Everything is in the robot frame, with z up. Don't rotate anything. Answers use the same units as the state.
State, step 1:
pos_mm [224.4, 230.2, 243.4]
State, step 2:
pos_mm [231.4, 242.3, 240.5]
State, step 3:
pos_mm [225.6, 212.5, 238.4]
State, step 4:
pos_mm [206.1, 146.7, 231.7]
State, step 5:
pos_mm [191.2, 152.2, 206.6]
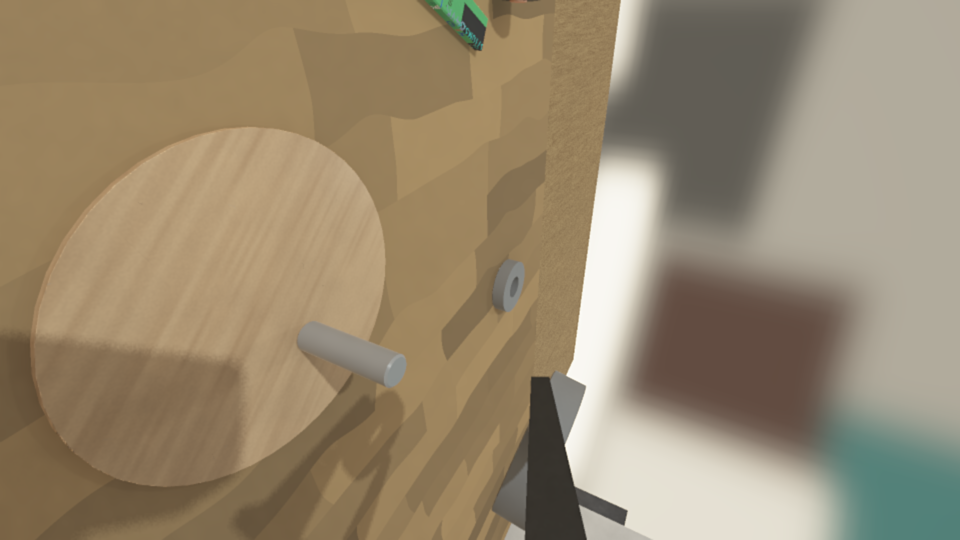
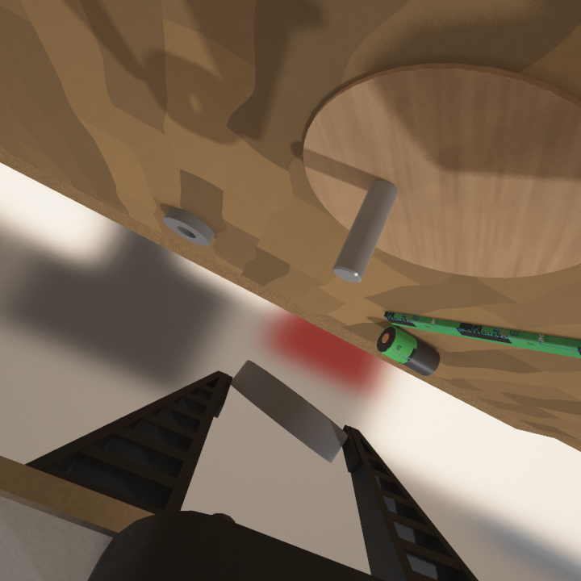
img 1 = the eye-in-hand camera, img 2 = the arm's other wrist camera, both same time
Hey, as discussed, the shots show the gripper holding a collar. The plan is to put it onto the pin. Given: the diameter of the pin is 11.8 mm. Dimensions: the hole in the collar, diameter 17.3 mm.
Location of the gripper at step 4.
[206.1, 146.7, 231.7]
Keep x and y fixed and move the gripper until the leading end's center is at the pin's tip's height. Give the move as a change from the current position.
[0.0, 0.0, -48.1]
